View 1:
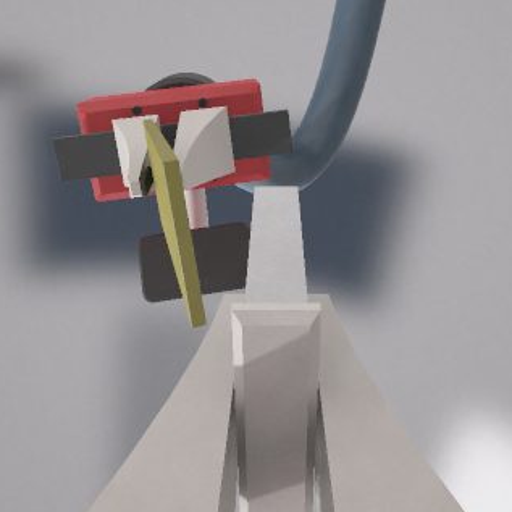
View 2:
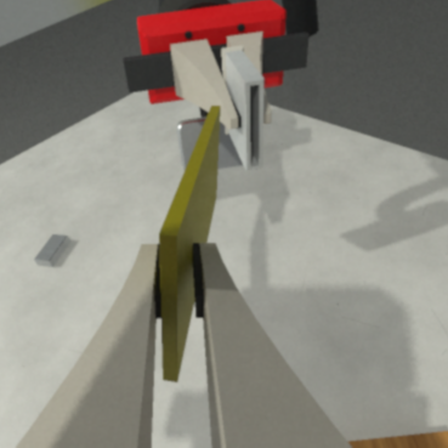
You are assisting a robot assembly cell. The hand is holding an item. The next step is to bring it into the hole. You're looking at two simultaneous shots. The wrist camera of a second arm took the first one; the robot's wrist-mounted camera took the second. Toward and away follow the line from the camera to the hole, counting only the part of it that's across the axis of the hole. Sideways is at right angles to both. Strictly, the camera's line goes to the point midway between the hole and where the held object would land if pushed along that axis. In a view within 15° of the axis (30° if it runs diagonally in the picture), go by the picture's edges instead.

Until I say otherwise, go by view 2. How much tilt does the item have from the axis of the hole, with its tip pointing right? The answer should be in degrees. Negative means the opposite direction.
12
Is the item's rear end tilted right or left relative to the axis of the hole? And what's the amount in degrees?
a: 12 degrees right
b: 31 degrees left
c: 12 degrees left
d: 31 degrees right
c
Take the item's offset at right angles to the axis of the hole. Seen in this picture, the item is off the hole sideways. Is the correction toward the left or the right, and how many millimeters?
Toward the right, 21.4 mm
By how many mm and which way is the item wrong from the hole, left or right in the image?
21.4 mm left
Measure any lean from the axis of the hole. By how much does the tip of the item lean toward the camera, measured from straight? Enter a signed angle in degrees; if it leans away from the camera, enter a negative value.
-16°
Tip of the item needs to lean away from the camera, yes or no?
No
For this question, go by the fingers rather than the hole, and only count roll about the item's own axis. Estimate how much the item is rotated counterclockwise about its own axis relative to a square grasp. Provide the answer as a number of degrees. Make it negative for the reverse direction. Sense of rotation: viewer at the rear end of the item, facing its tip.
-1
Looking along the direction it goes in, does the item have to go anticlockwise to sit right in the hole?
Yes
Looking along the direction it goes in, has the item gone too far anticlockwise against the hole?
No
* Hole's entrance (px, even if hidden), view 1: [276, 284]
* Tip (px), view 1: [185, 247]
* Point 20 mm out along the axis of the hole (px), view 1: [276, 239]
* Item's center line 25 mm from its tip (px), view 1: [174, 219]
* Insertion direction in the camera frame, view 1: [0.00, 0.41, -0.91]
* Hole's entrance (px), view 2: [254, 128]
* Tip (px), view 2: [214, 153]
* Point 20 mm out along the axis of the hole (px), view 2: [267, 150]
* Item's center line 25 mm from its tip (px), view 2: [207, 177]
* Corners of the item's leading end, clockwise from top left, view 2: [211, 105], [220, 105], [216, 196], [208, 195]
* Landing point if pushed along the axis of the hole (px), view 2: [208, 137]
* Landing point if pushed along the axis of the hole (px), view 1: [176, 279]
